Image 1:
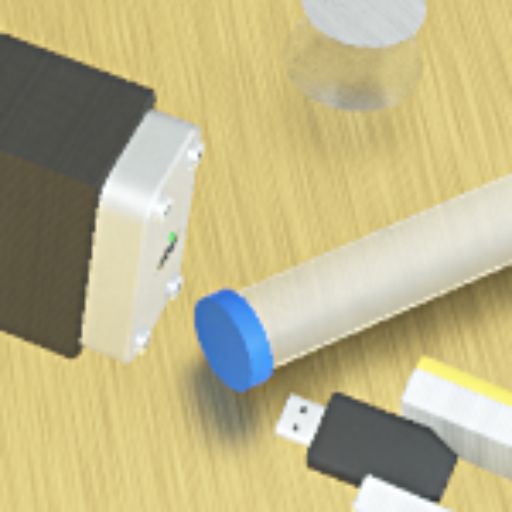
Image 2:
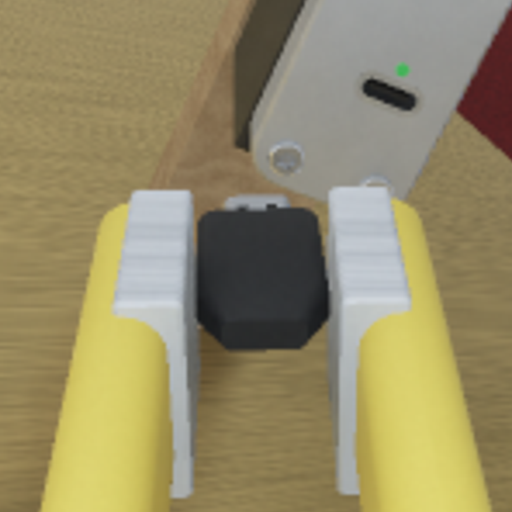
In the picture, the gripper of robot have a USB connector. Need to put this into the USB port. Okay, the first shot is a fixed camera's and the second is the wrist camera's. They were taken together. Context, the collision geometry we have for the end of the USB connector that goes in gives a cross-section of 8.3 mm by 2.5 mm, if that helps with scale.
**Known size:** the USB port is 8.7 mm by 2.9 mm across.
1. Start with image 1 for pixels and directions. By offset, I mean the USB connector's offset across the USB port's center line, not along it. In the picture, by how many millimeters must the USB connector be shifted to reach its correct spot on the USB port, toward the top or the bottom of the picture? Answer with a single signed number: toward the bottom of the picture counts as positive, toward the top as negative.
-20 mm
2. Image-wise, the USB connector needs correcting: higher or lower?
Higher
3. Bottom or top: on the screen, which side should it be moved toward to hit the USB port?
top
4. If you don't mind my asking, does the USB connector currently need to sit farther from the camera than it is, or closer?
farther
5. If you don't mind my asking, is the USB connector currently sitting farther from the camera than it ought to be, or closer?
closer
